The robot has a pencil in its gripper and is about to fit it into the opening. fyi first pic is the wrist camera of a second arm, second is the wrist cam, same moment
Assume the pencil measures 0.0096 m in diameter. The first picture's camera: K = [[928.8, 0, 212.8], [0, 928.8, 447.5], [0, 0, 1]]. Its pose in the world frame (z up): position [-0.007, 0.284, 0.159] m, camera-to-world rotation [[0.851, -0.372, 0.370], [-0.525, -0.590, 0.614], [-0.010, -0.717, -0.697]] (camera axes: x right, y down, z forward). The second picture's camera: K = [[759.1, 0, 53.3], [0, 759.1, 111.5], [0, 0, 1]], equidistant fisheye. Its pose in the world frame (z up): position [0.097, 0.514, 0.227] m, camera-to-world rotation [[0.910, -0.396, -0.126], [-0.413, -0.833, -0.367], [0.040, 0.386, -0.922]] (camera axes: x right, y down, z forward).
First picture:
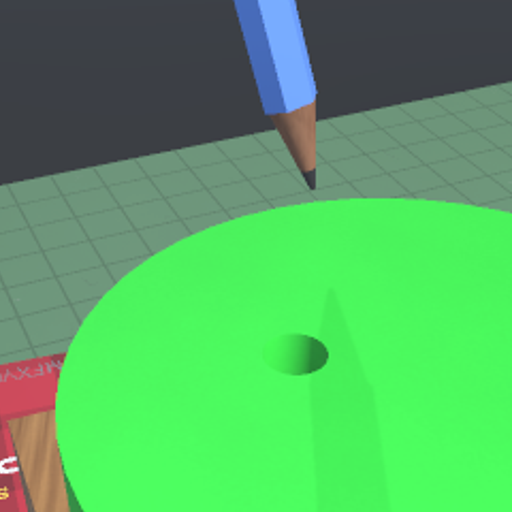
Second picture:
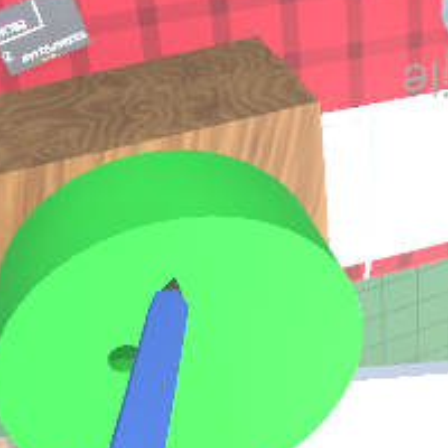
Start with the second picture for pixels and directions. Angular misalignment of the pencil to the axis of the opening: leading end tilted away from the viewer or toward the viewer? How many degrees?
14° away
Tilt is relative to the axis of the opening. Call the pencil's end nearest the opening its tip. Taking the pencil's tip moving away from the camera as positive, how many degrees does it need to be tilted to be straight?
-14°
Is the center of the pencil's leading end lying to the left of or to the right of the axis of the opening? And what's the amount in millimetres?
16.9 mm right
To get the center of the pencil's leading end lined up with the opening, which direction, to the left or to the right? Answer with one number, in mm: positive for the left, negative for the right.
16.9
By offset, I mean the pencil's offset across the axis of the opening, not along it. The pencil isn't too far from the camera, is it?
No, it isn't.
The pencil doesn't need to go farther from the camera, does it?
Yes, it does.
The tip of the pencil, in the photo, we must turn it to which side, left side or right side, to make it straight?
left
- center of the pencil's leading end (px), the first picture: (313, 189)
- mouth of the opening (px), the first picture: (295, 353)
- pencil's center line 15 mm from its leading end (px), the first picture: (291, 105)
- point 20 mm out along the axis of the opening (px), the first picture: (302, 242)
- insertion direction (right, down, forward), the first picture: [0.01, 0.72, 0.70]
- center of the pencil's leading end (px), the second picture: (174, 279)
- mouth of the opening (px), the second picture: (125, 359)
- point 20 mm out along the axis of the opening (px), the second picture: (134, 409)
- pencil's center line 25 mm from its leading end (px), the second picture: (164, 326)
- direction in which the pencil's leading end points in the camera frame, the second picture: [0.23, -0.20, 0.95]
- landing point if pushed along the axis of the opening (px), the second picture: (167, 258)
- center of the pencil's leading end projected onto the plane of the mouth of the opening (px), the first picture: (309, 235)
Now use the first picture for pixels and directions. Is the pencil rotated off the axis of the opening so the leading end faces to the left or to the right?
right
